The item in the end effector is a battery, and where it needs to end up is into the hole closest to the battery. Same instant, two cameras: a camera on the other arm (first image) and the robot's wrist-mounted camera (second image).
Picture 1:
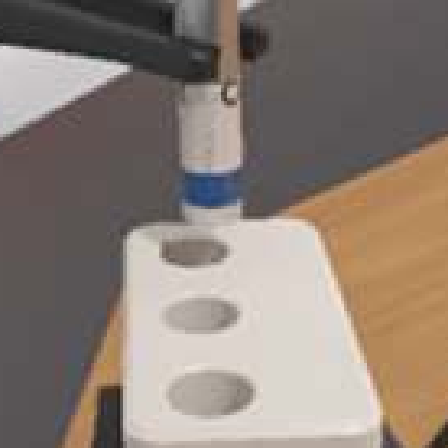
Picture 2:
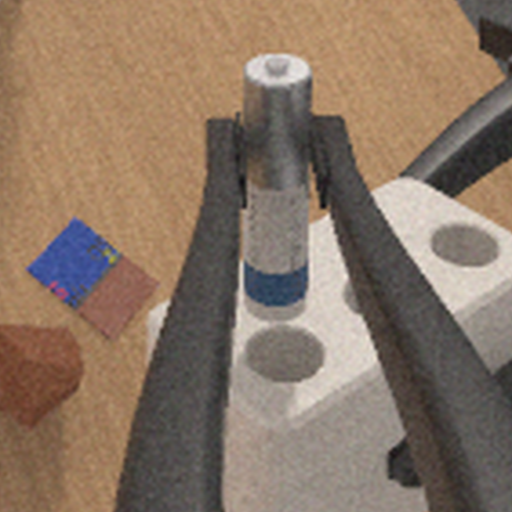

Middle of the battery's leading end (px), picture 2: [275, 302]
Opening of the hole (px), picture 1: [193, 250]
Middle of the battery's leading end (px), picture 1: [212, 215]
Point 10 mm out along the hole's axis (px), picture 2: [285, 303]
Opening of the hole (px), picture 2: [284, 353]
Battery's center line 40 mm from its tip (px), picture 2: [277, 91]
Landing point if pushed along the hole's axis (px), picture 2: [275, 338]
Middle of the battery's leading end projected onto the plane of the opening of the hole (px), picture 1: [213, 252]
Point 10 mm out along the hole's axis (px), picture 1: [192, 199]
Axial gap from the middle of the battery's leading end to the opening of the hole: 7 mm
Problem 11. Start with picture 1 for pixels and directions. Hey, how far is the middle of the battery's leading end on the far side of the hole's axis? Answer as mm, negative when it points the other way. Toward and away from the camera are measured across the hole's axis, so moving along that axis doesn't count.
-1
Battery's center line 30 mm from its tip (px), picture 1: [208, 50]
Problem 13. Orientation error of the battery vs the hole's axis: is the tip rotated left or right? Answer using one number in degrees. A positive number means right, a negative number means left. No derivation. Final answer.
1
